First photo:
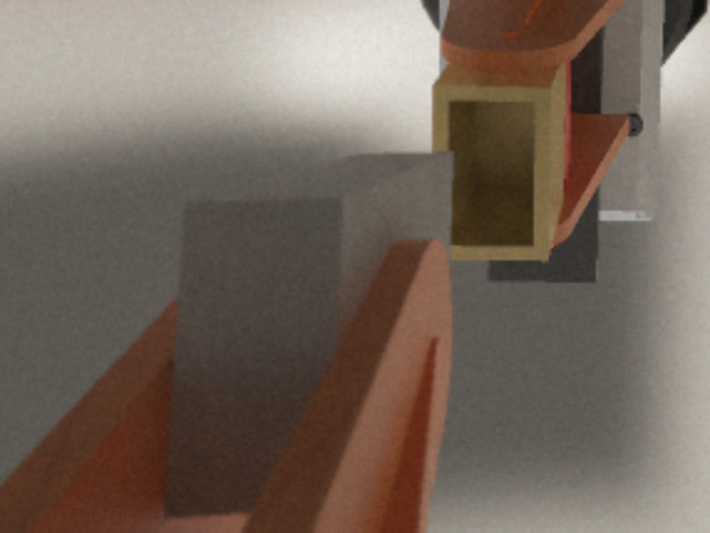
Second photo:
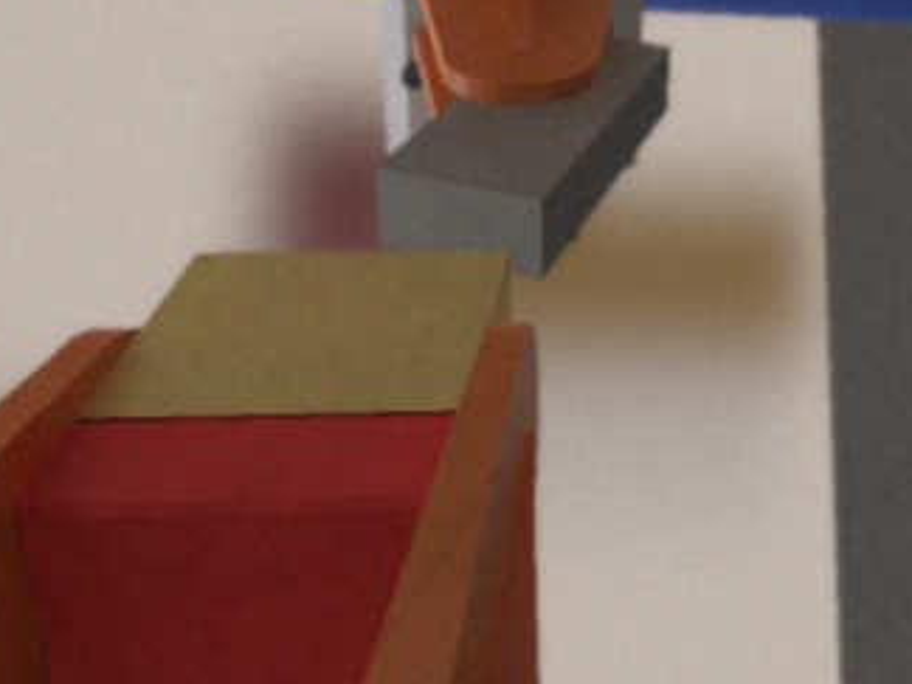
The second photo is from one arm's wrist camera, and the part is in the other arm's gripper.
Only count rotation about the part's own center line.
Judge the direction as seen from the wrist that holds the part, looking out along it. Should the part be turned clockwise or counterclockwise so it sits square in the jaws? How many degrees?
0 degrees
